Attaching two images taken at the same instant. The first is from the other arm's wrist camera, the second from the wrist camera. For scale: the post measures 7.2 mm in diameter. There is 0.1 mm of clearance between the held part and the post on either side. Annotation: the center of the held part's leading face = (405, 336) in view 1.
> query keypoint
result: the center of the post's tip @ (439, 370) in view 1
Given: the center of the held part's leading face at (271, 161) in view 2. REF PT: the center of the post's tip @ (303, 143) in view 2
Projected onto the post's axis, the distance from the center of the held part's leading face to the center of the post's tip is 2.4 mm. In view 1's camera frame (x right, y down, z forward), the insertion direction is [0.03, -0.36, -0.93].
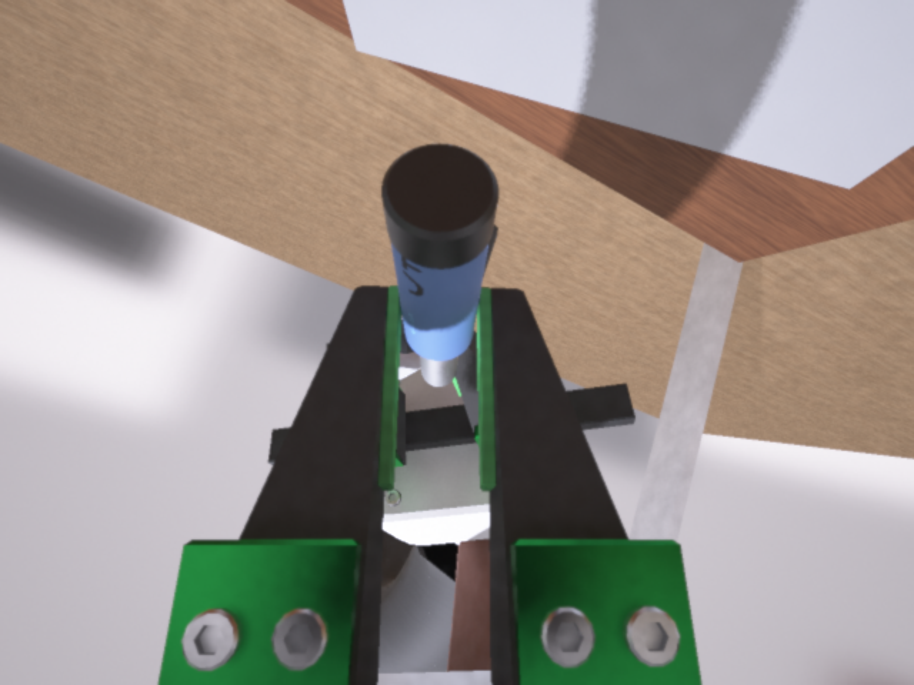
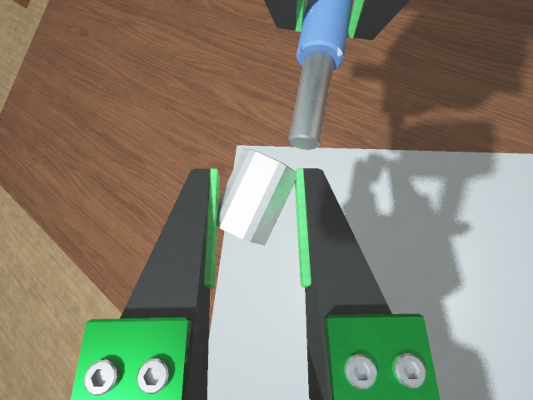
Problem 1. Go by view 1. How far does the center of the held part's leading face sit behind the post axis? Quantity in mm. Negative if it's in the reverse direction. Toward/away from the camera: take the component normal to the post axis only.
+9

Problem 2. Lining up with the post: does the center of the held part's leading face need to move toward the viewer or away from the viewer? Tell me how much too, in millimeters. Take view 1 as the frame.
toward, 9 mm

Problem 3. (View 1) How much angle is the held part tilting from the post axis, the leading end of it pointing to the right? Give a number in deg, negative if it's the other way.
+14

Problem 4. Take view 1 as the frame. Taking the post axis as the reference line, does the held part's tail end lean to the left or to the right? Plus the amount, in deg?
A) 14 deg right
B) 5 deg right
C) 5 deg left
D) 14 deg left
D

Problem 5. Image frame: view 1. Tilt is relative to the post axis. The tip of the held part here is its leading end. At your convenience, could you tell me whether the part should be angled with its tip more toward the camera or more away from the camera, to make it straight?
Away

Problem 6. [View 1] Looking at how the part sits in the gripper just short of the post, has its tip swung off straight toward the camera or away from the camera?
Its tip has swung 12° toward the camera.

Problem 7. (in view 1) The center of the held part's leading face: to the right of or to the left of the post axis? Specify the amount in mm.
left, 6 mm

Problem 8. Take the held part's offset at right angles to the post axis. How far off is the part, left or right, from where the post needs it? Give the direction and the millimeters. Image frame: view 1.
6 mm left
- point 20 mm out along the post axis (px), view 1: (438, 395)
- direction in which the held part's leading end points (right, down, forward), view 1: [0.29, -0.16, -0.94]
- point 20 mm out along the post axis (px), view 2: (287, 230)
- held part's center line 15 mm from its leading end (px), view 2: (245, 214)
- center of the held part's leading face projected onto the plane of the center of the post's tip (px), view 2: (272, 152)
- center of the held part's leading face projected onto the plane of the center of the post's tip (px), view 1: (404, 332)
